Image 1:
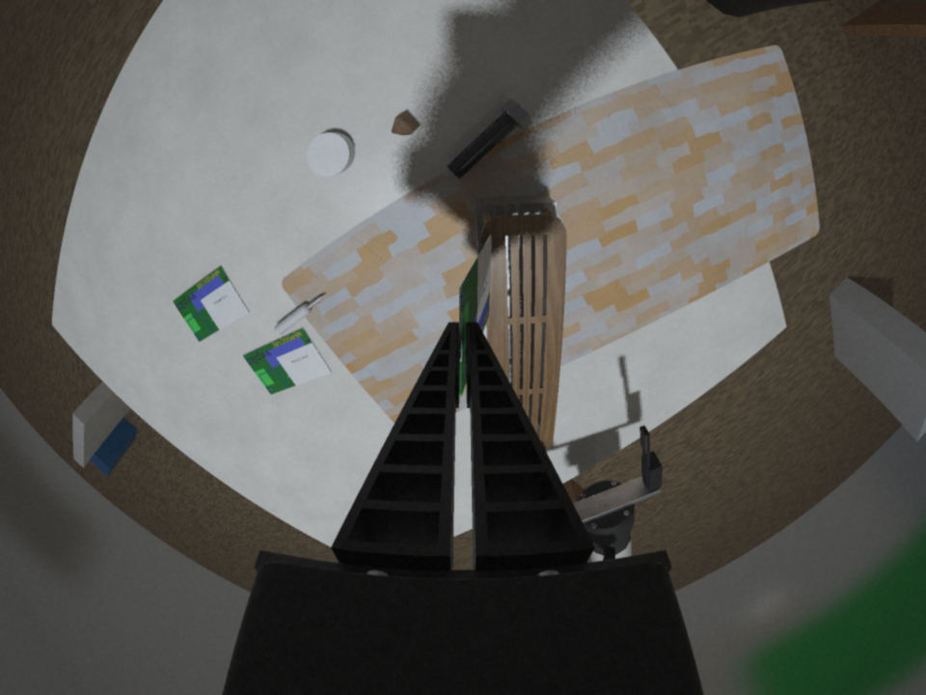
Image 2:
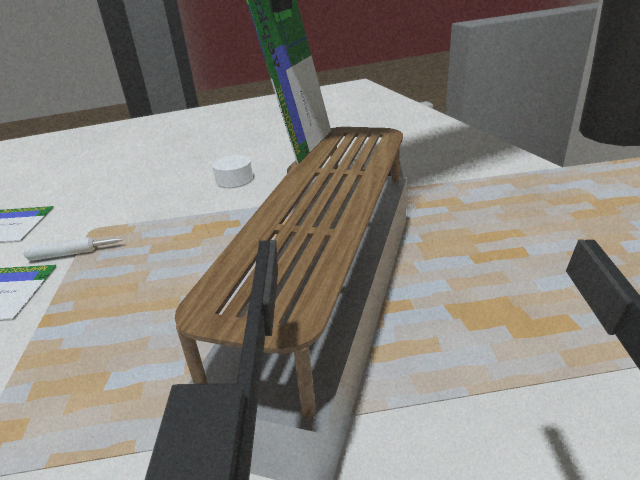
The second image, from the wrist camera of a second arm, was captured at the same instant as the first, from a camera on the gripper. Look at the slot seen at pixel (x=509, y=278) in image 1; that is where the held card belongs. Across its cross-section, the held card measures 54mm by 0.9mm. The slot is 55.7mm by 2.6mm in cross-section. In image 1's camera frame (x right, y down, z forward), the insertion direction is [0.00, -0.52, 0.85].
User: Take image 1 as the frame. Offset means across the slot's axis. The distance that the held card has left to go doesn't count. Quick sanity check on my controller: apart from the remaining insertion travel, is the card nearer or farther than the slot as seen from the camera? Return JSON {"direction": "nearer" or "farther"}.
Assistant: {"direction": "nearer"}
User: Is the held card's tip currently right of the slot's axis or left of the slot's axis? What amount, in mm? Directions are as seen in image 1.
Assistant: 11.6 mm left
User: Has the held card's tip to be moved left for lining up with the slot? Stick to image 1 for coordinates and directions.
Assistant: no
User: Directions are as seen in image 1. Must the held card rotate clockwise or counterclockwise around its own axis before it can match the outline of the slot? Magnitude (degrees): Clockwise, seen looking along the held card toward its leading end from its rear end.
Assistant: 4.5° counterclockwise
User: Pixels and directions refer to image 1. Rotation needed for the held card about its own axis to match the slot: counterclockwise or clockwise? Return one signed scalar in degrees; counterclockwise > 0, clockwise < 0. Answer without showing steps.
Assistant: 4.5
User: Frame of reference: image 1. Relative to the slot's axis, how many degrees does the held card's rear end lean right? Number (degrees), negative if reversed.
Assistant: -11.7
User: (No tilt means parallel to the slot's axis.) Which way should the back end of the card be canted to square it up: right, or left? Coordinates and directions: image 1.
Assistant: It should be canted right.
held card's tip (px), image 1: (489, 276)
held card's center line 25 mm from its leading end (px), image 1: (483, 291)
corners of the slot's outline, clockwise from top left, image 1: (505, 236), (510, 235), (512, 317), (508, 318)
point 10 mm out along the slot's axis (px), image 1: (511, 284)
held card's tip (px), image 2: (315, 146)
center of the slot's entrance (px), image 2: (334, 149)
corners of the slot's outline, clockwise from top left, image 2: (343, 133), (347, 133), (322, 168), (318, 168)
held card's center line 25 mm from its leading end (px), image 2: (303, 105)
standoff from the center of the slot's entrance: 0.4 mm
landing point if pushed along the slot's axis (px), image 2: (315, 147)
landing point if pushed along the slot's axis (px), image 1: (489, 276)
